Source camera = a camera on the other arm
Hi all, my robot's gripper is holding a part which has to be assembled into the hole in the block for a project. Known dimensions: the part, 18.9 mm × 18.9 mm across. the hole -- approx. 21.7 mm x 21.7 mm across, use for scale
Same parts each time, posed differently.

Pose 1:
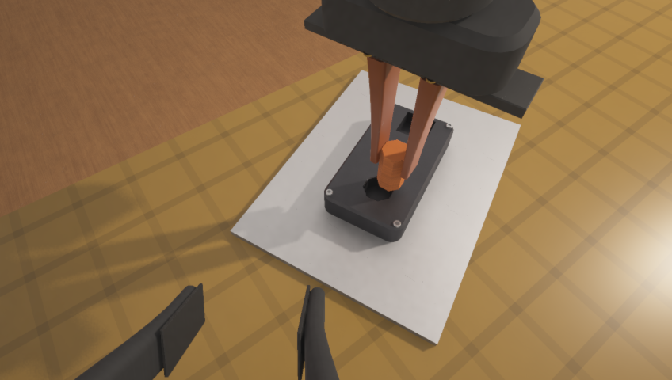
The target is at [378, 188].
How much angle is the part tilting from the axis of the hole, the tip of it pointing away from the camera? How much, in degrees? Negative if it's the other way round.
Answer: 3

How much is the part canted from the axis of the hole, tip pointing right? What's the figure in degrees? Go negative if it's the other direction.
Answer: 1

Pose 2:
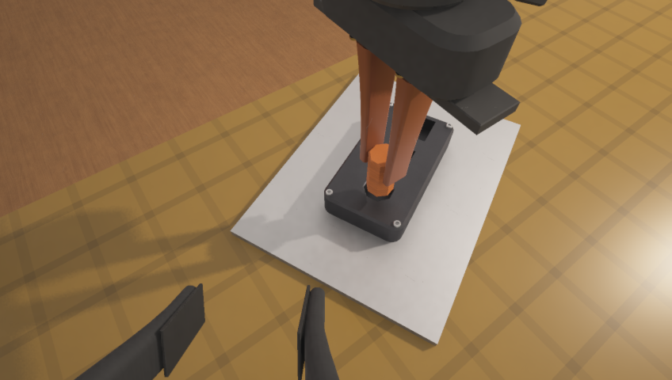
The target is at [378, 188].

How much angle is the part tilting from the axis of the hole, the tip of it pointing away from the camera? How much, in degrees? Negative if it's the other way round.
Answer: 1

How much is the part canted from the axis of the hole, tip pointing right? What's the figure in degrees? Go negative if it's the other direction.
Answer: 1

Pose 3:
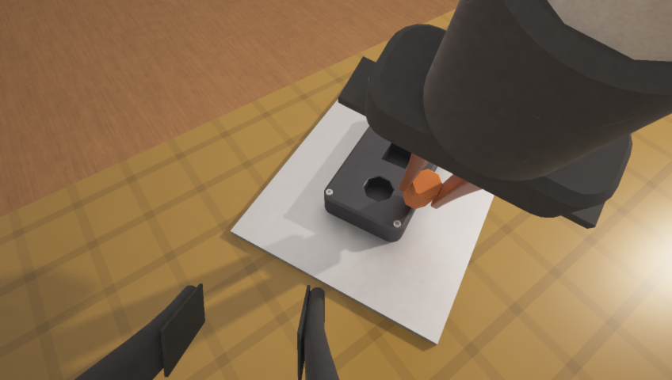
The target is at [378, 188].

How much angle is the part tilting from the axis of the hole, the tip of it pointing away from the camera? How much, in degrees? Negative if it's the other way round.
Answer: 21

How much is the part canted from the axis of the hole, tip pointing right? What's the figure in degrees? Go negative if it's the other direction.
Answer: -6

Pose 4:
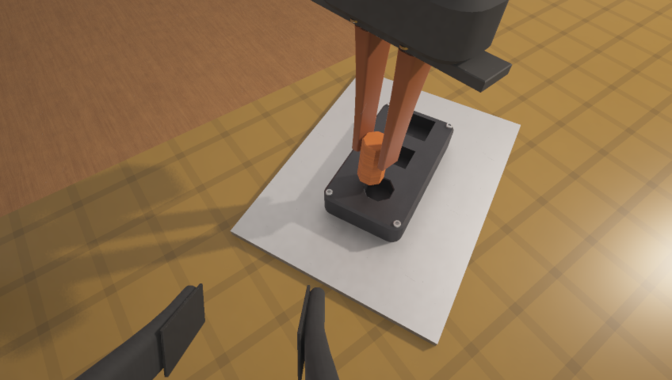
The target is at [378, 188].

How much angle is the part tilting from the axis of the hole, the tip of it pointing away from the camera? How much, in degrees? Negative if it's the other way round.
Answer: -6

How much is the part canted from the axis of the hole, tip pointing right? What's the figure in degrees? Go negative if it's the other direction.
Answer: -2

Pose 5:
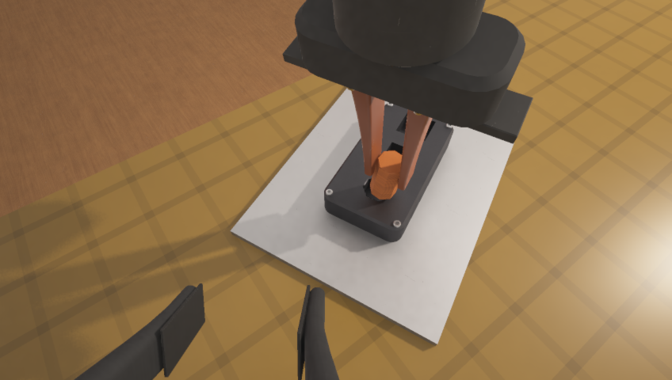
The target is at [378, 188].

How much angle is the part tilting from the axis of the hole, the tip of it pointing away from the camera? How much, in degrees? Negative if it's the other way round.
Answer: 4

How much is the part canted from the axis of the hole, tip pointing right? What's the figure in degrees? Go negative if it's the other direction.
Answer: -4

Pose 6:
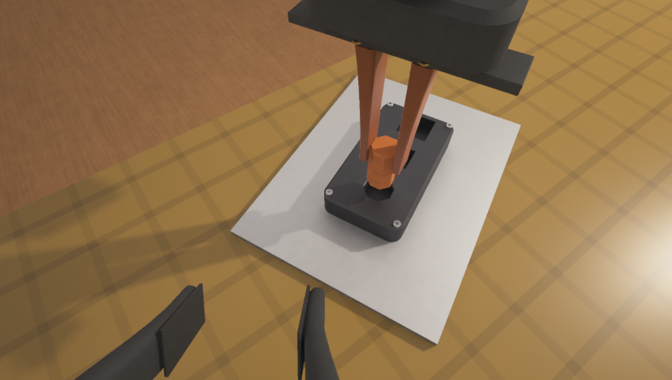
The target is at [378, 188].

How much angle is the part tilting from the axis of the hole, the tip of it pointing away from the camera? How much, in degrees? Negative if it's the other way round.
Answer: 0

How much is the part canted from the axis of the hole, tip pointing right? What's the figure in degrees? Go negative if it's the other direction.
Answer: 0

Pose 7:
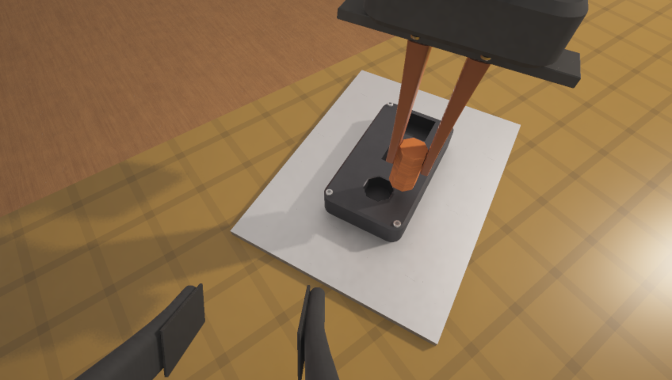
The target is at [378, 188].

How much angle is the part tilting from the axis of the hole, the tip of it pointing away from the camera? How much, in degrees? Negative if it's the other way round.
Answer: -2

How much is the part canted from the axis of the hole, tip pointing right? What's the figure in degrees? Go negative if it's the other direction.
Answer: -4

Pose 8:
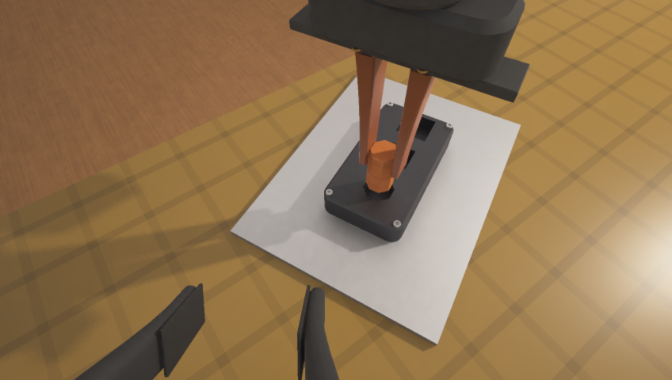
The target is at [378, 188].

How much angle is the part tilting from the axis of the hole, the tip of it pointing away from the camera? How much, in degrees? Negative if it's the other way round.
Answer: 0

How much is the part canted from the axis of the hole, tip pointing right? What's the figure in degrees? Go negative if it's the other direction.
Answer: 0
